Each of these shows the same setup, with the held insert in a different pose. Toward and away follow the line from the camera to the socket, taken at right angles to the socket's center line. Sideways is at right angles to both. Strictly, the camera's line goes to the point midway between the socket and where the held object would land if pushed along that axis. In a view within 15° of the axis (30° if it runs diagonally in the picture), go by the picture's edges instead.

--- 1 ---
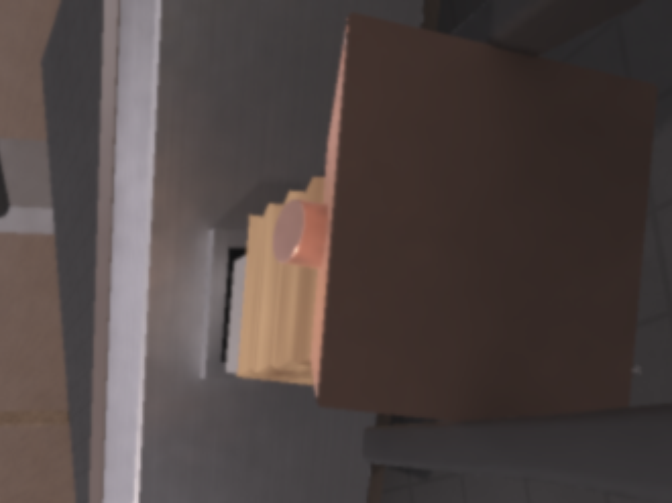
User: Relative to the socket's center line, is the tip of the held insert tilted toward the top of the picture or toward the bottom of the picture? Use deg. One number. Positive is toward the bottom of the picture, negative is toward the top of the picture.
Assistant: +11
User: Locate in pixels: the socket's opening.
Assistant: (248, 306)

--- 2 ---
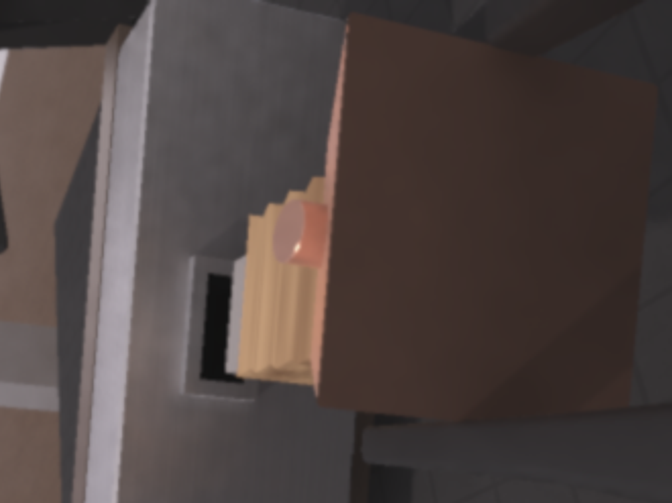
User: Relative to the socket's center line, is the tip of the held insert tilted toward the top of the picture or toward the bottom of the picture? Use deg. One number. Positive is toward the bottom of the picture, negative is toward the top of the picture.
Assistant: 0
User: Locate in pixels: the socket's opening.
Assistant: (226, 328)

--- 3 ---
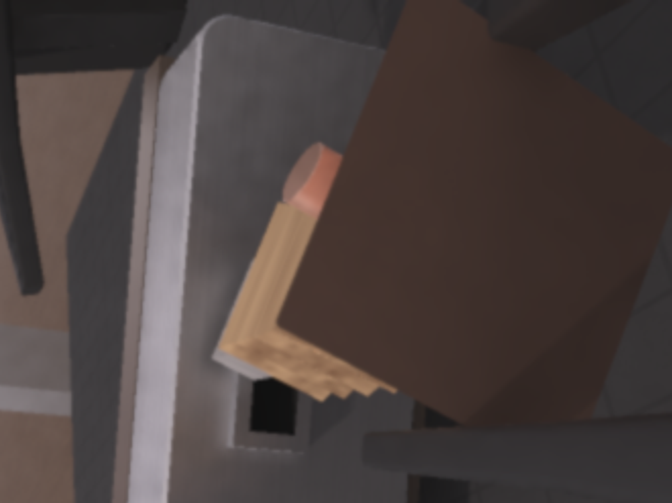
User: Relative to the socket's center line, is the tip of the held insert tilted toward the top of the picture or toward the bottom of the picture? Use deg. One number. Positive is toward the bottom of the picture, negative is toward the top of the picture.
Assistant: 0
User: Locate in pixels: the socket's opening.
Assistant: (276, 378)

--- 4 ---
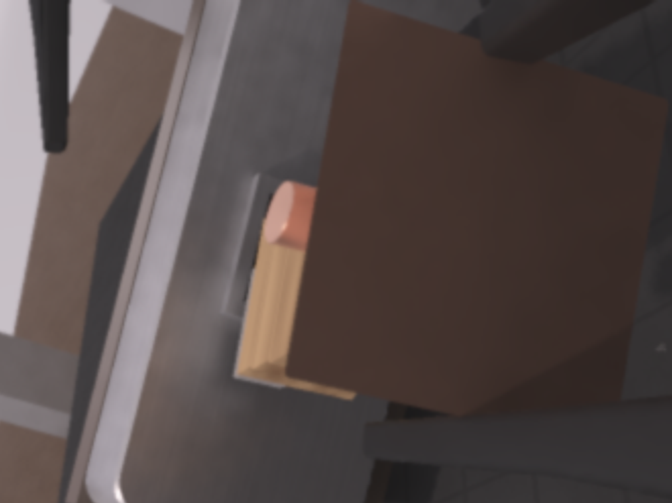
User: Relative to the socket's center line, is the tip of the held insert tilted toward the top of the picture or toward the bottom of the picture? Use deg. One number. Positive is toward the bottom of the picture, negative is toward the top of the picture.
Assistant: +3
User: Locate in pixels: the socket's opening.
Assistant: (279, 255)

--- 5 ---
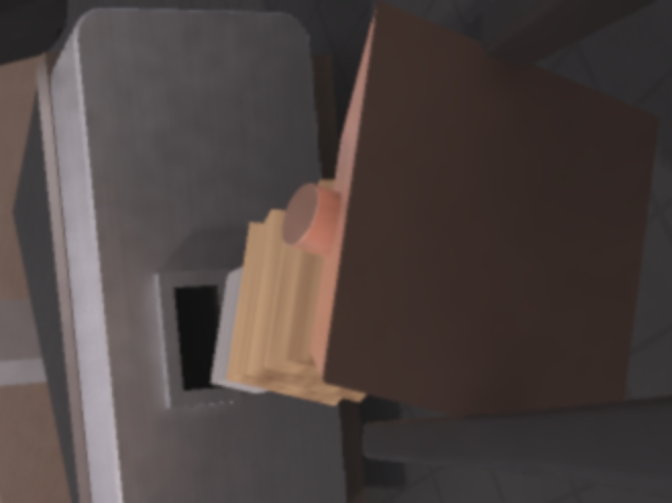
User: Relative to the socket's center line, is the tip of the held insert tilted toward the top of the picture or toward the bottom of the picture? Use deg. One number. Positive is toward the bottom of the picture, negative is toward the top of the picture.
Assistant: +1
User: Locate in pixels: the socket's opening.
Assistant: (200, 337)

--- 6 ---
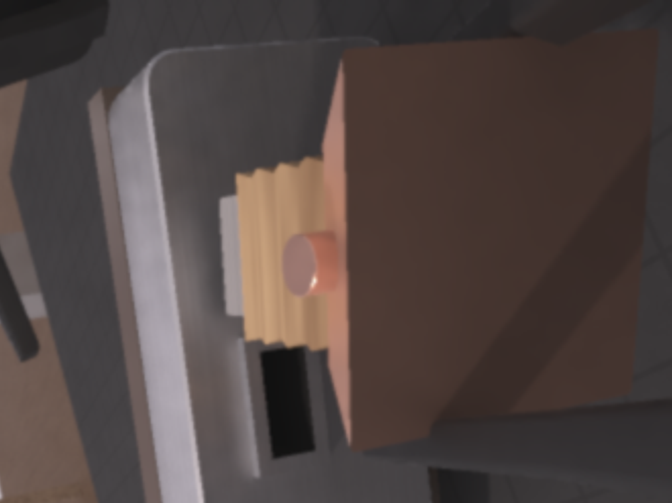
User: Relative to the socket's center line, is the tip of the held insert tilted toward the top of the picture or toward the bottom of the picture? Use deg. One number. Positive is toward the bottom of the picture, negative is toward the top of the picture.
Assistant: -8
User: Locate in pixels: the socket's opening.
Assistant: (288, 402)

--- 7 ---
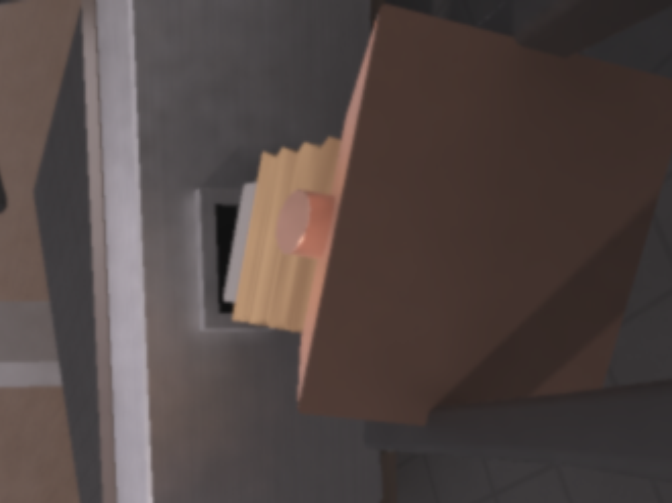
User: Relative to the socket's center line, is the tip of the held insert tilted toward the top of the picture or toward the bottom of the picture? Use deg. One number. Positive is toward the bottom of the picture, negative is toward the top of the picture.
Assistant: -12
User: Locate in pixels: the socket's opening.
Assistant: (239, 259)
